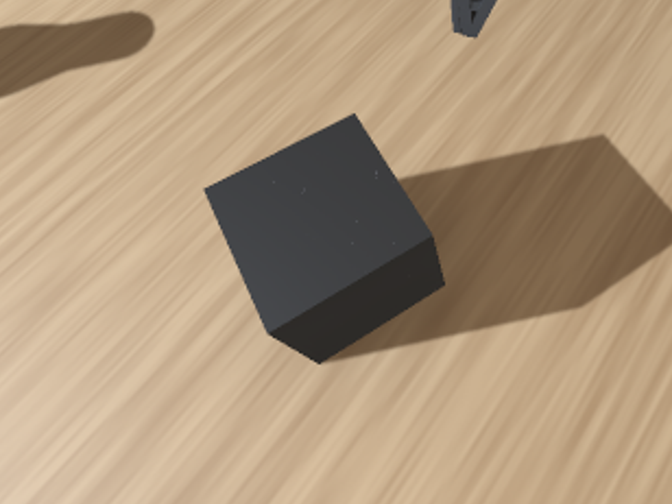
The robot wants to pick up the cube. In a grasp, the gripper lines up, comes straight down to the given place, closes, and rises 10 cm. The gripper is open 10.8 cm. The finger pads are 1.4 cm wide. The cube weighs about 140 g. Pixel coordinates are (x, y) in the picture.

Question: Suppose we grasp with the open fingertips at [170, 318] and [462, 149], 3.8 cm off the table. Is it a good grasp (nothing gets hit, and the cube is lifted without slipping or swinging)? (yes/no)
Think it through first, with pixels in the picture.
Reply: Way in: clear.
The fingers overlap it by 1.5 cm from their tips.
Width at the pads: 5.3 cm
Once gripped, the pads press on it head-on.
Weight: about 140 g
Center of mass: [336, 242], 0.1 cm horizontally from the middle of where it's gripped
The pads can hold that.
Answer: yes
